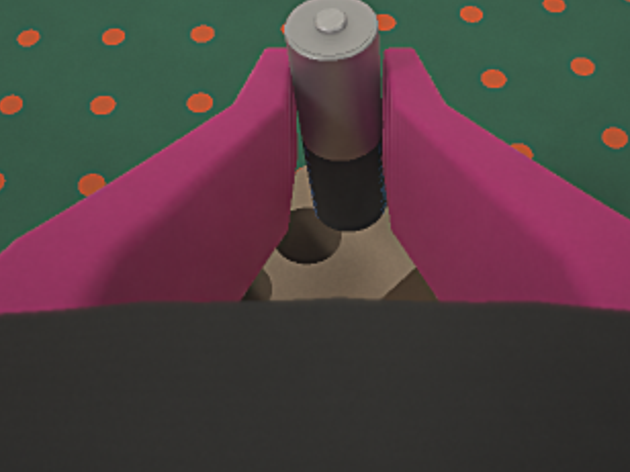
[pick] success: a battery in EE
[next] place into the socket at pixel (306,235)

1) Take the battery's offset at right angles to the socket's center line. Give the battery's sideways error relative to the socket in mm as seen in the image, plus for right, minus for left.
+8.9 mm

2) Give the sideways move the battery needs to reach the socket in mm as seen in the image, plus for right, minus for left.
-8.9 mm

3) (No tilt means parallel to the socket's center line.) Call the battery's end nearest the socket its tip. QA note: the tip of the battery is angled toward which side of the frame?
Right

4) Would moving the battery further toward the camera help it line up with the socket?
No

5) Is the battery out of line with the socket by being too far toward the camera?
Yes

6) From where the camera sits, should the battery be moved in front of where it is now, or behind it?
behind
